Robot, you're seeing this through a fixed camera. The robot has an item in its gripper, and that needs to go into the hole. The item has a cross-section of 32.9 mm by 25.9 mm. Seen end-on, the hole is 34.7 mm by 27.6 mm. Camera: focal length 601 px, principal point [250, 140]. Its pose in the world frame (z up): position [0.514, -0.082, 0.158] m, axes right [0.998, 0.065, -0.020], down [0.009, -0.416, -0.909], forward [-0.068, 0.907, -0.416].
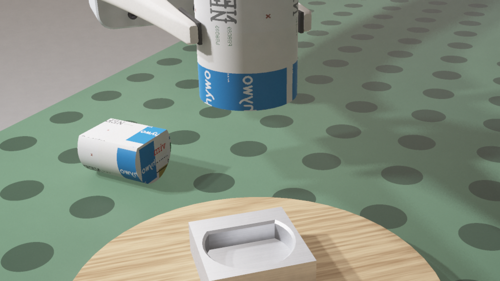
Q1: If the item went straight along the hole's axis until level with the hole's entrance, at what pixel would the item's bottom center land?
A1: [251, 249]

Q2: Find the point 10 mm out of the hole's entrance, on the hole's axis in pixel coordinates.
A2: [248, 218]

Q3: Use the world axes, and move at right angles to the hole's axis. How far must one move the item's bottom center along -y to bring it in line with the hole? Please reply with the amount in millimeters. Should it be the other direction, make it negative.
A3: -6.4

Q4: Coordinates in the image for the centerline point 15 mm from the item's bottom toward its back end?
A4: [247, 49]

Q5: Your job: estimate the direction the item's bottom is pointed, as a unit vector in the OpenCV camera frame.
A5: [0.02, 0.91, 0.42]

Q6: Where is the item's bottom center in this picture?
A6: [248, 92]

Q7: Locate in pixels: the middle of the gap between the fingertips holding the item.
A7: [252, 28]

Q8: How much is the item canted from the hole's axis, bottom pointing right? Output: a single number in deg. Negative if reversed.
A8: 0.0

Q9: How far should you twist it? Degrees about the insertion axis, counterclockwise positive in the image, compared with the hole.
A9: -4.1

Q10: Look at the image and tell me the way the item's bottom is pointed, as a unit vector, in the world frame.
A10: [0.00, 0.00, -1.00]

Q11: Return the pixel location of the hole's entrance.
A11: [248, 240]

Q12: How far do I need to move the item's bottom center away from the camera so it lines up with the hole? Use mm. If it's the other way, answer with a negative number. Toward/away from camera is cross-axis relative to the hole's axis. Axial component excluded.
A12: 6.5

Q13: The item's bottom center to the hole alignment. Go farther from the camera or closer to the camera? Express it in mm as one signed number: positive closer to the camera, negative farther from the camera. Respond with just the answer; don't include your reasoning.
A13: -6.5

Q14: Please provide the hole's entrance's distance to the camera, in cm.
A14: 23.8 cm

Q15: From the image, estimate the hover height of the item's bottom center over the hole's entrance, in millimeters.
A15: 63.6

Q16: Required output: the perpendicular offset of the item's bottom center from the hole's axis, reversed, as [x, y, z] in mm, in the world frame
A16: [-1.6, 6.4, 0.0]

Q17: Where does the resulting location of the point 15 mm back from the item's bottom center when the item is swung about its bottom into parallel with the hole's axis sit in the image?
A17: [247, 49]

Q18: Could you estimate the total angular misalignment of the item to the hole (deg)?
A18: 0.0
